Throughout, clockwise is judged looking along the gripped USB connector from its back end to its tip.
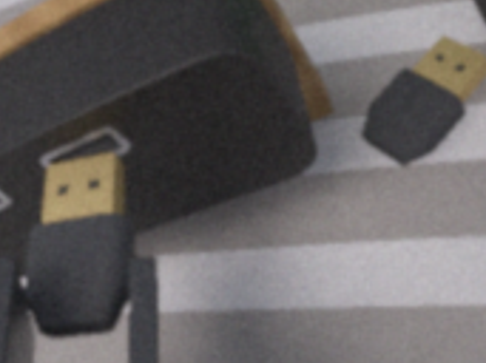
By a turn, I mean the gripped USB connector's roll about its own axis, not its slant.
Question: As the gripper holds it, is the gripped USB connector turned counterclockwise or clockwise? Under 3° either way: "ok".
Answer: counterclockwise
